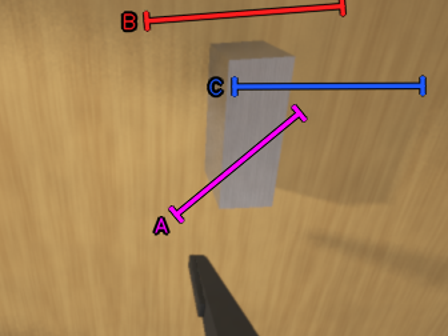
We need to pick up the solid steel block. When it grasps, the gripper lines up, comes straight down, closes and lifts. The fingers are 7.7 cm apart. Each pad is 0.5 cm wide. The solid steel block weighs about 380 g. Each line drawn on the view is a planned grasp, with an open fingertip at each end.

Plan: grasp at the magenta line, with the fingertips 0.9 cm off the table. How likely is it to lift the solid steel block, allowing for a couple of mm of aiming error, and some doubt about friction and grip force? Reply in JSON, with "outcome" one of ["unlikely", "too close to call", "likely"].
{"outcome": "unlikely"}
